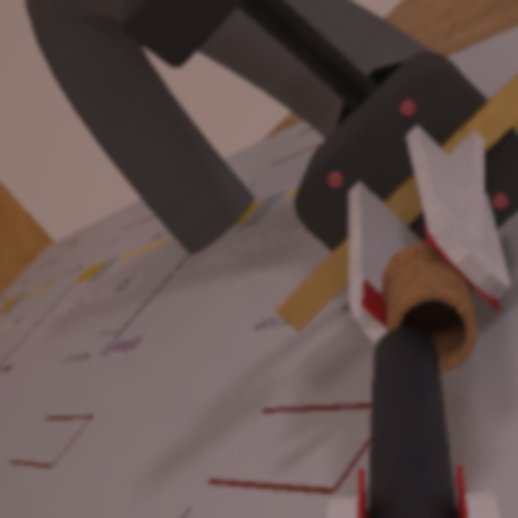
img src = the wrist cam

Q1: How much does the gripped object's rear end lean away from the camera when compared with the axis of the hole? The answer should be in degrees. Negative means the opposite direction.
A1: 0
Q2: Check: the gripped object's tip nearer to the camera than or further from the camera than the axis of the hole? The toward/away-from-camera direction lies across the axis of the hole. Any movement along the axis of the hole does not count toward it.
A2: further
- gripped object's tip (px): [405, 357]
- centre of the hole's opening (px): [432, 333]
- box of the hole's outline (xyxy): [399, 301, 466, 364]
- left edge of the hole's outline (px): [398, 335]
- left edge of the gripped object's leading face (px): [373, 359]
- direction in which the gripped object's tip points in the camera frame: [-0.08, -0.32, 0.95]
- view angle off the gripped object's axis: 21 degrees
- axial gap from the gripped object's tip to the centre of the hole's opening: 0.0001 m
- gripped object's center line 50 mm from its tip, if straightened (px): [410, 468]
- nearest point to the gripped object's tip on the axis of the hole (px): [432, 333]
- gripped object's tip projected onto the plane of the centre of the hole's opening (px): [405, 357]
